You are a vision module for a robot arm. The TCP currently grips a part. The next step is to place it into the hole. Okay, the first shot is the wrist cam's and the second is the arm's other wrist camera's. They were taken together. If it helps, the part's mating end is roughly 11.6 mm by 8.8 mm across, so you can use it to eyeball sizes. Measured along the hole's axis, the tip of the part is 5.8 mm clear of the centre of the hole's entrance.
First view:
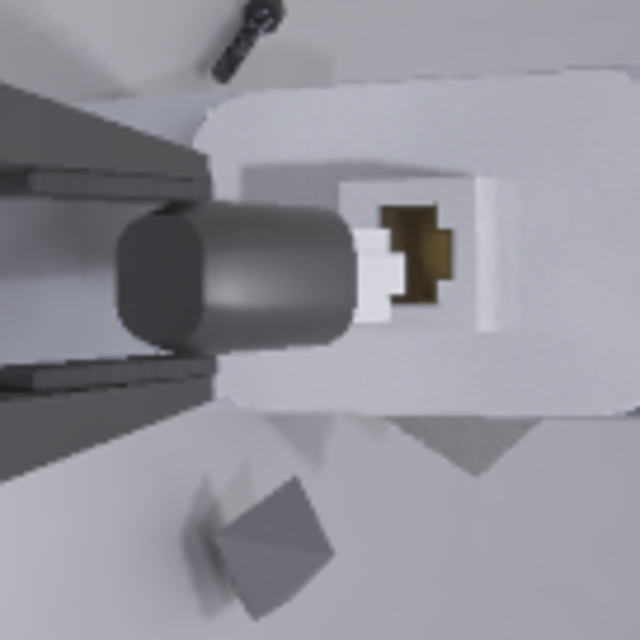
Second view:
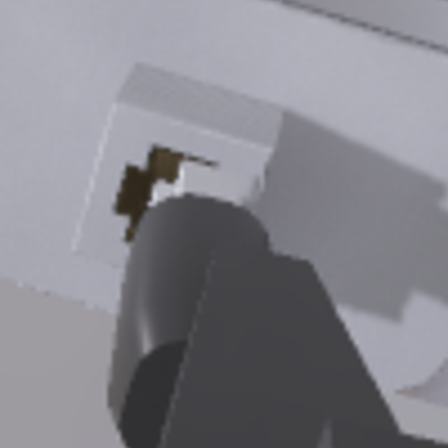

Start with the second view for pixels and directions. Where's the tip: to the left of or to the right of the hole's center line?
right
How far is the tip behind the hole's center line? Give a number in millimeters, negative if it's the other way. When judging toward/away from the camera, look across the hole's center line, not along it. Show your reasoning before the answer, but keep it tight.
The second view: tip at (198,211), hole at (170,203)
The first view: tip at (367,275), hole at (408,255)
Let g be the gap along the axis, d the offset away from the second view's camera, and s the offset to the right in the second view
s ≈ 3.3 mm
In the second view it looks -0.3 mm out along the axis: 0.38 g + 0.93 d - 0.02 s = -0.3
In the first view it looks 2.5 mm across the axis (down is positive): -1.0 d - 0.04 s = 2.5
Solving: g = 5.8 mm, d = -2.6 mm
Answer: -2.6
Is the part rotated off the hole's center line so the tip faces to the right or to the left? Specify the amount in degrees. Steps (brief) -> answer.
Tip at (198,211)
20 mm back along its center line: (195,286)
If it were straight, that would be at (174,280)
The difference has a component of 21.8 px to the right
At about 9.73 px/mm, that's 21.8 / 9.73 = 2.2 mm
Its tail end leans asin(2.2 / 20) = 6° that way, so its tip points to the left
Answer: left, 6°
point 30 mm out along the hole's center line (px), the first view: (314,255)
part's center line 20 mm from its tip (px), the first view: (285,276)
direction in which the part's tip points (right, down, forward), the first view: [0.58, -0.02, 0.81]
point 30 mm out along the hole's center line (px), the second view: (129,307)
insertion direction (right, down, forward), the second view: [0.11, -0.18, 0.98]
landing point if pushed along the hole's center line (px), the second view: (204,193)
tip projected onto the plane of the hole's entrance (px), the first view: (383,275)
